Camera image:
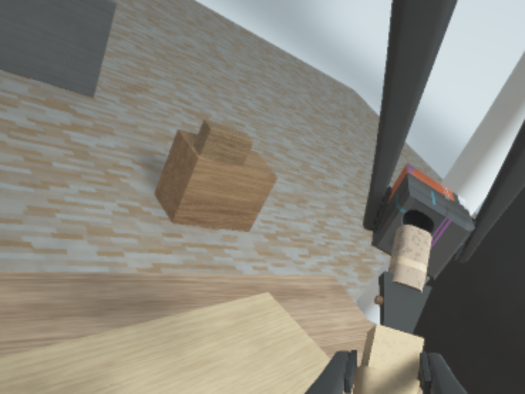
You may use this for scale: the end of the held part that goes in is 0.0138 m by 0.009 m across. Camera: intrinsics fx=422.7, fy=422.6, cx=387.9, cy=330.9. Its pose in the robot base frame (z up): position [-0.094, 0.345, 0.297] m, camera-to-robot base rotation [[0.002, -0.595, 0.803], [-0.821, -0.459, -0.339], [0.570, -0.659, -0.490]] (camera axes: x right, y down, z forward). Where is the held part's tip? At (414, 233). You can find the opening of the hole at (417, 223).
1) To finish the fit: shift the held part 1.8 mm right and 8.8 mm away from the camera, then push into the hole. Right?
Not yet. Swing the held part's back end 13.1° right and 31.1° towards the camera, pivoting on its tip. Roll it 6.5° clockwise, as seen from its back end. Then make that move, and slide it straight in.

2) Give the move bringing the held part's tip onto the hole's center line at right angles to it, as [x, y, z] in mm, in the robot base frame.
[0.1, -7.2, -5.4]

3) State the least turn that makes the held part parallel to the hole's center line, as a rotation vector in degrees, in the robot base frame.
[0, 32, -10]

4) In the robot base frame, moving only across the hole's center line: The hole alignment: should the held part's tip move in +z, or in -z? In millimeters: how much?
5.4 mm -z

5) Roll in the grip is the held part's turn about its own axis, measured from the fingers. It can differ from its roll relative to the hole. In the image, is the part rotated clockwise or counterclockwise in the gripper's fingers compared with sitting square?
clockwise

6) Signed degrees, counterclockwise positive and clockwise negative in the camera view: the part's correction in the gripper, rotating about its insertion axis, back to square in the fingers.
21.0°

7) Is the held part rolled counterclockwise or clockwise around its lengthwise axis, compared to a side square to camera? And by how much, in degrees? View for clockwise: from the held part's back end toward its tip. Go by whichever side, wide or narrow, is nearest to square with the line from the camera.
18.8° clockwise

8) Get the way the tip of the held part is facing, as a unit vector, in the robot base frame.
[0.82, 0.16, 0.55]

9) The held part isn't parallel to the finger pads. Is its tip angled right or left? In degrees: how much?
8.9° right
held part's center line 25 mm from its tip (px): (403, 293)
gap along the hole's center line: 29.1 mm
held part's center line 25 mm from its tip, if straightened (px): (416, 266)
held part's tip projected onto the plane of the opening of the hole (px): (412, 204)
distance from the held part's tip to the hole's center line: 9.0 mm
